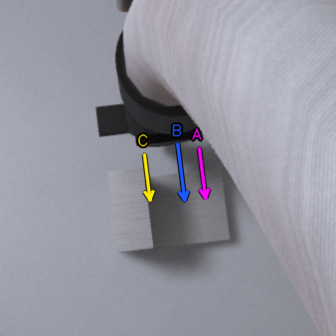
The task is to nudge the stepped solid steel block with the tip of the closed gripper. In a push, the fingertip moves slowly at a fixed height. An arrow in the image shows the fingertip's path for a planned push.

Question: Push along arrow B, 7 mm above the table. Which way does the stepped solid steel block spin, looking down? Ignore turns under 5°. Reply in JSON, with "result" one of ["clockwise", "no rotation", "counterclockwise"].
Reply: {"result": "clockwise"}
